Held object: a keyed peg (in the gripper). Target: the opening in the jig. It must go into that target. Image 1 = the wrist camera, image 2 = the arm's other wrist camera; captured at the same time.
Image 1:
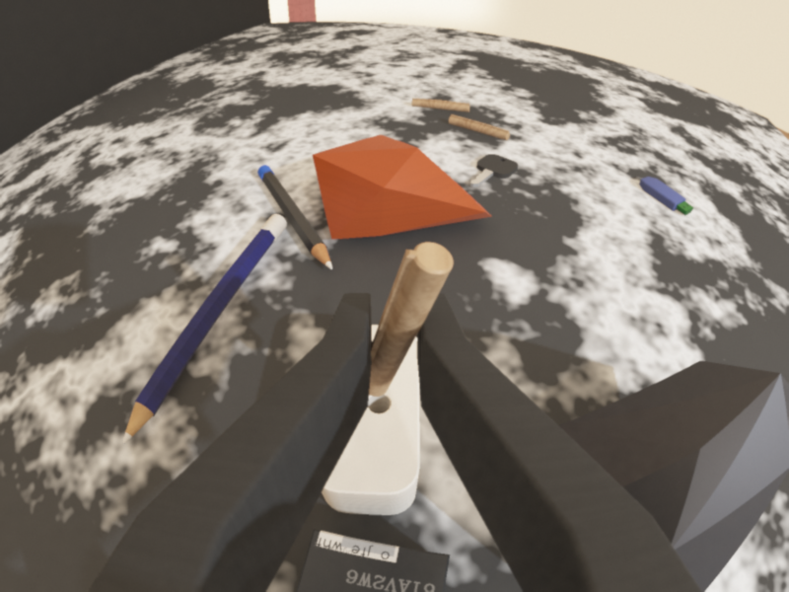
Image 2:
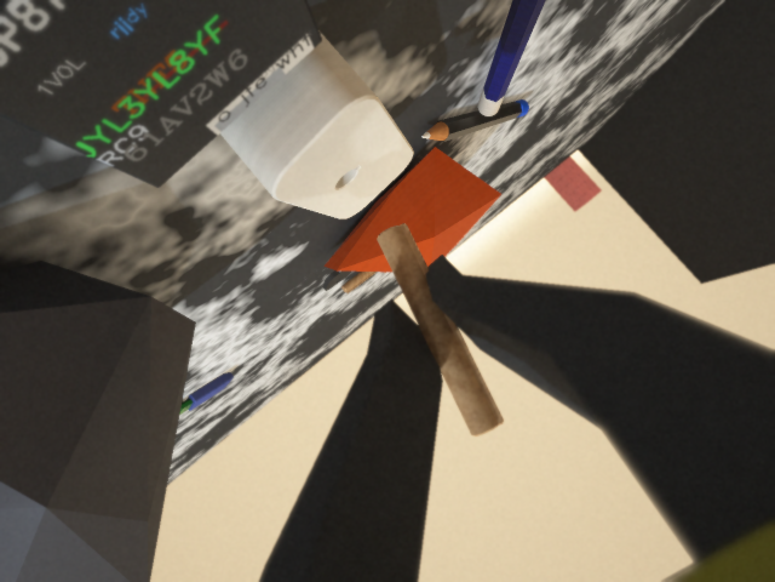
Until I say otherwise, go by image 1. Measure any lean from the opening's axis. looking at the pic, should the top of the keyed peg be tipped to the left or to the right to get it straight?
left
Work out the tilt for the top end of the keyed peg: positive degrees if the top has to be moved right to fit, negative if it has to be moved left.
-12°
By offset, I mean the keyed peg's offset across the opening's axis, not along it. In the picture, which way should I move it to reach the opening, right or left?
right
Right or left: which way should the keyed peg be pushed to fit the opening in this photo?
It should be pushed to the right.
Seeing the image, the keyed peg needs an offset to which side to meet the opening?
The right
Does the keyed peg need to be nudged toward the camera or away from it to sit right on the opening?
Away from it
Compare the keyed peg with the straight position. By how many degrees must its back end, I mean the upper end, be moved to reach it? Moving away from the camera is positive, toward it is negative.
+9°
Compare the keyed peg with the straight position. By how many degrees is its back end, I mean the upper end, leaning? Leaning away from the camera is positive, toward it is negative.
-9°
